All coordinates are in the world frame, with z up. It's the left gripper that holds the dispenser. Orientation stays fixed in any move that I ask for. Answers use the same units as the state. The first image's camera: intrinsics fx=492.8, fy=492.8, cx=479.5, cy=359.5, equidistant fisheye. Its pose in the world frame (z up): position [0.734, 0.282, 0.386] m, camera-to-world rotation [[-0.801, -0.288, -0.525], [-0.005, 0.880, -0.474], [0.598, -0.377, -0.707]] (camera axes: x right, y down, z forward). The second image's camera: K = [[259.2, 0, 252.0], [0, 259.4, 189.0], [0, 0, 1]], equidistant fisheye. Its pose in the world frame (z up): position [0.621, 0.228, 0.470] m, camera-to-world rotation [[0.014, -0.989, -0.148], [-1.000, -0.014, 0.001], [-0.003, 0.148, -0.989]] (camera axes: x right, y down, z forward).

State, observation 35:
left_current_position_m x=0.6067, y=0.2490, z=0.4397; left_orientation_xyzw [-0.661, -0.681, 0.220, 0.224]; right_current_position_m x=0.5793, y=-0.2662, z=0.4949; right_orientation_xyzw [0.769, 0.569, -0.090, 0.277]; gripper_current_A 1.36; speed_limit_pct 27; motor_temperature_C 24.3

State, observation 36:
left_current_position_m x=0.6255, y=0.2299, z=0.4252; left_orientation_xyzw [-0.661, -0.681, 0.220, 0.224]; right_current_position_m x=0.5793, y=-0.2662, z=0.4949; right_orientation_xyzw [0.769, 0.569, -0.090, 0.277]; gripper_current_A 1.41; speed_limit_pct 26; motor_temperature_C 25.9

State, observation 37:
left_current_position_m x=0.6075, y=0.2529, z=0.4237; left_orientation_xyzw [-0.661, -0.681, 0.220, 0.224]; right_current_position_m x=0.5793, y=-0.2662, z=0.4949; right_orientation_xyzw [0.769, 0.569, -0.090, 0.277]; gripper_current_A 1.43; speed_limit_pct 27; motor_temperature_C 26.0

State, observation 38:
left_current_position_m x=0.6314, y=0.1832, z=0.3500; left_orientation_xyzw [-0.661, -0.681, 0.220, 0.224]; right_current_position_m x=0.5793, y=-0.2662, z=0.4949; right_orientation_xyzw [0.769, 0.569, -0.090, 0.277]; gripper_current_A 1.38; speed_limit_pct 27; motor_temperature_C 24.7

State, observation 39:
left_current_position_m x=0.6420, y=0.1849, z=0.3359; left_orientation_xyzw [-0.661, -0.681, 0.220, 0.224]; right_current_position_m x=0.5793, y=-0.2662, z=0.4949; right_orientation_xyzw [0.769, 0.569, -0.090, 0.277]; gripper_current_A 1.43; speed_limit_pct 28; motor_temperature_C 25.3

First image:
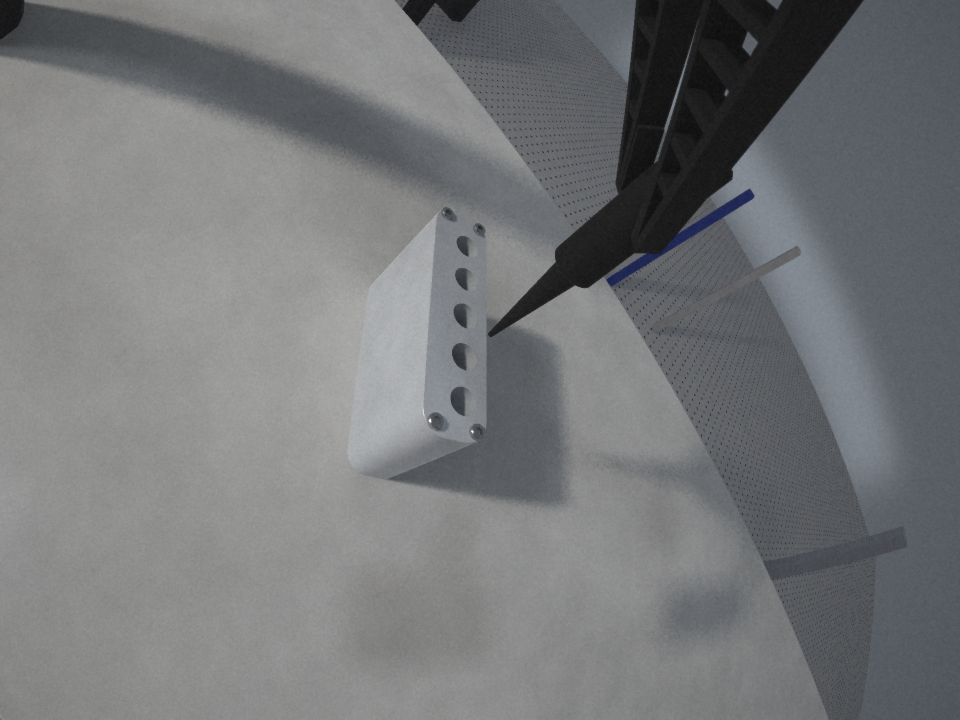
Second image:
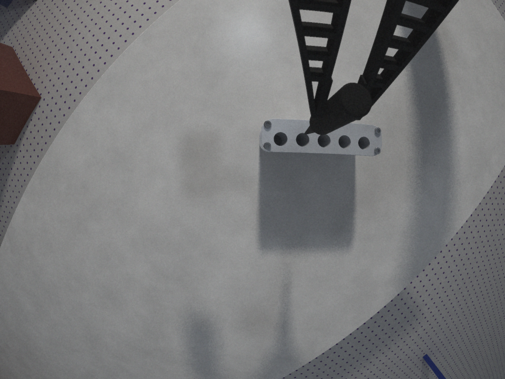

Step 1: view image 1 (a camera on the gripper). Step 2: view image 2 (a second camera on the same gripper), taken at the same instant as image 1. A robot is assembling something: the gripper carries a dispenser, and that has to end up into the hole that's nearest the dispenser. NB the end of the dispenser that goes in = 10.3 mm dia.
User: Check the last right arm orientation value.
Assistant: [0.769, 0.569, -0.090, 0.277]
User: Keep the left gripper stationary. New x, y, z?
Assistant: x=0.6420, y=0.1849, z=0.3359
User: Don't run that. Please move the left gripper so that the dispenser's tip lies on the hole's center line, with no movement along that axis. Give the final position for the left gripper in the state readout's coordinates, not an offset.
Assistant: x=0.6378, y=0.1829, z=0.3359
